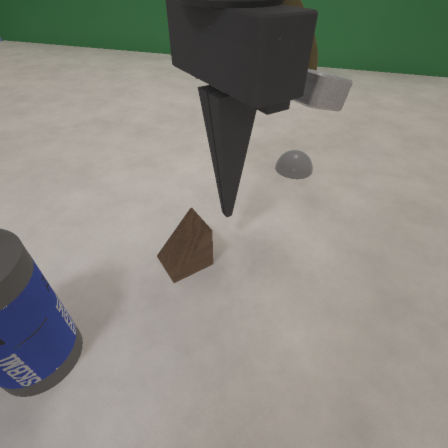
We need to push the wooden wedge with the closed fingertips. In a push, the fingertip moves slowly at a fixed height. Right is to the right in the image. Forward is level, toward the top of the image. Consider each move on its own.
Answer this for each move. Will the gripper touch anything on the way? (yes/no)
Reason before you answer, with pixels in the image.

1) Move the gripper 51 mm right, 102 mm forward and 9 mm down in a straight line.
Path of the gripper's tip: (227, 214) to (267, 167)
Height above the table: 37 mm to 28 mm
Nothing is in the way.
Answer: no

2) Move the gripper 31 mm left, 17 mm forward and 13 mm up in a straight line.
Path of the gripper's tip: (227, 214) to (195, 193)
Height above the table: 37 mm to 50 mm
Nothing is in the way.
Answer: no

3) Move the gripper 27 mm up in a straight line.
Path of the gripper's tip: (227, 214) to (227, 192)
Height above the table: 37 mm to 63 mm
Nothing is in the way.
Answer: no
